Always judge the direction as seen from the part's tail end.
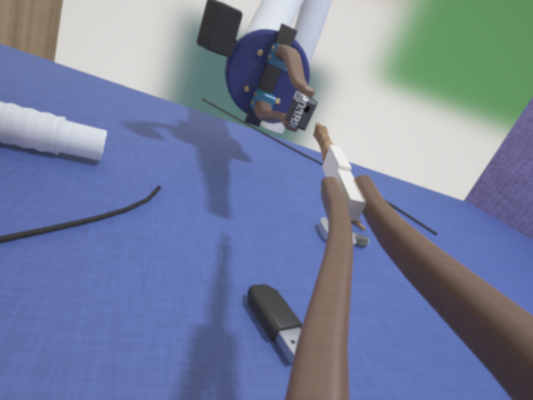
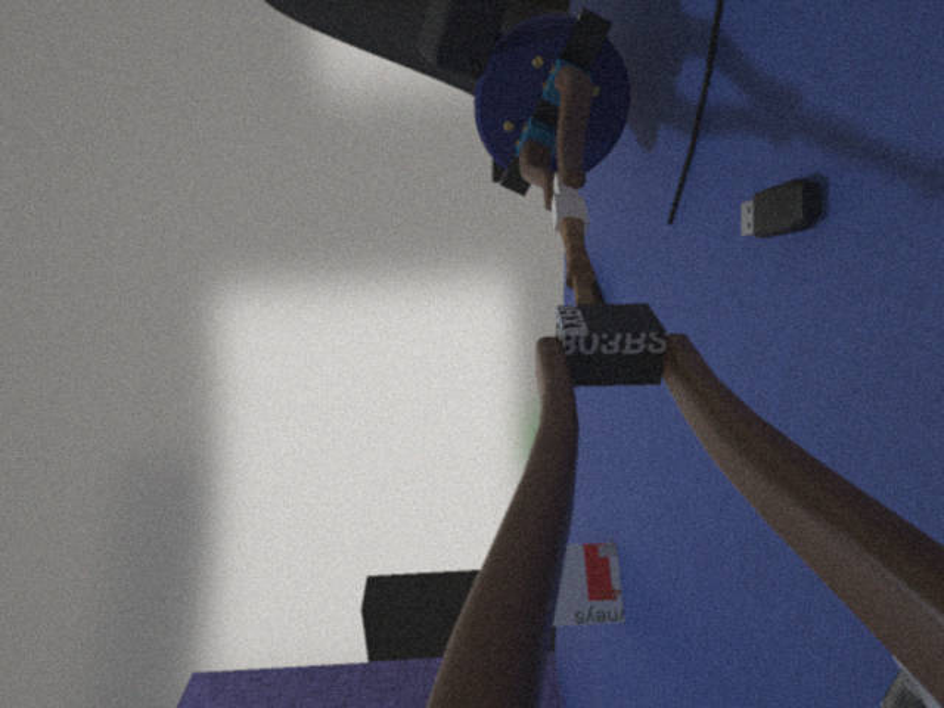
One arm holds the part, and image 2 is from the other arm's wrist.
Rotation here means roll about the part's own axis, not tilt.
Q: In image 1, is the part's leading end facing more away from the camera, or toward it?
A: away
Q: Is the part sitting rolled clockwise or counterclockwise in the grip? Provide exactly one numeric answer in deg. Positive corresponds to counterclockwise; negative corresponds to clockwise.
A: -17
